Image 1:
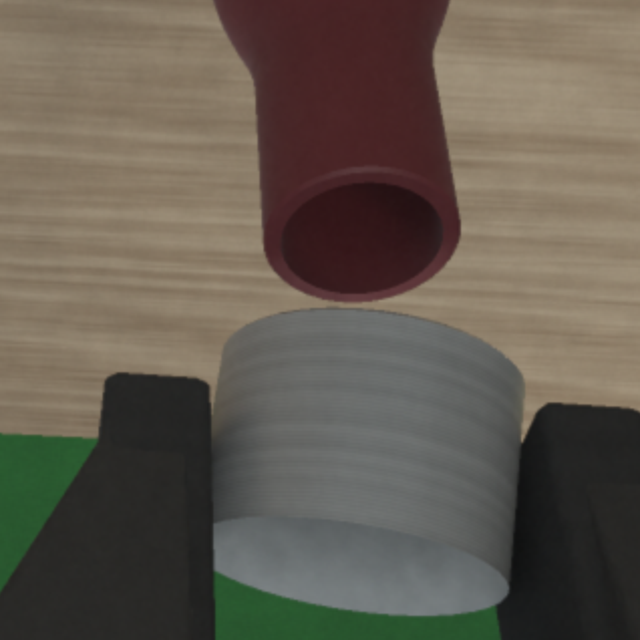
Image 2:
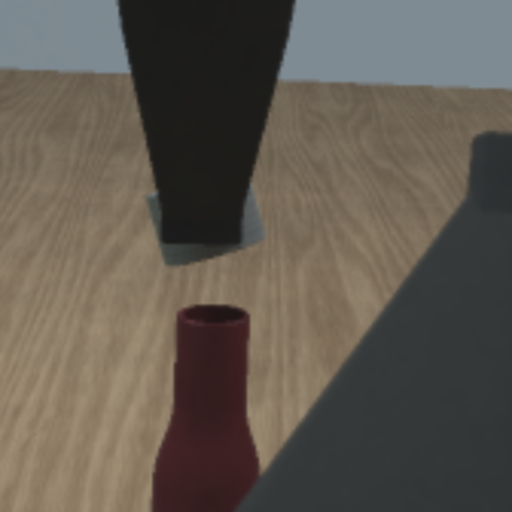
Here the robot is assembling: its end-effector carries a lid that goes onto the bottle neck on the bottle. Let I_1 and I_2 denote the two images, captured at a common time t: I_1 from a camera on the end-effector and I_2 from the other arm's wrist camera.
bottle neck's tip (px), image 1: (361, 240)
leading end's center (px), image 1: (370, 370)
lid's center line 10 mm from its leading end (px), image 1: (350, 531)
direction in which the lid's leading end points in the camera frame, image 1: [0.20, -0.90, 0.38]
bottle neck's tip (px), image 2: (213, 314)
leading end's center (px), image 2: (216, 251)
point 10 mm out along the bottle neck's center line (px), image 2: (215, 256)
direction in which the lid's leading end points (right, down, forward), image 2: [0.26, 0.97, 0.05]
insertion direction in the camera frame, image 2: [-0.07, 0.99, 0.15]
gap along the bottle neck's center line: 11 mm
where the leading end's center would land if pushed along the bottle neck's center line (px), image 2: (213, 313)
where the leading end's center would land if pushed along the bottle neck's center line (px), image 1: (356, 240)
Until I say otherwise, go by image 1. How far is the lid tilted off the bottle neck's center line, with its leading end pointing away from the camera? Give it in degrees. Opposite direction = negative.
-15
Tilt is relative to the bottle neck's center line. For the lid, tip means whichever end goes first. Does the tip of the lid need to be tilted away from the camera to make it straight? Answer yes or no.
yes
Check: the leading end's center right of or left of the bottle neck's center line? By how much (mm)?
0 mm
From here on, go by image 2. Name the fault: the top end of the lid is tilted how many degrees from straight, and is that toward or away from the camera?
8 degrees away from the camera
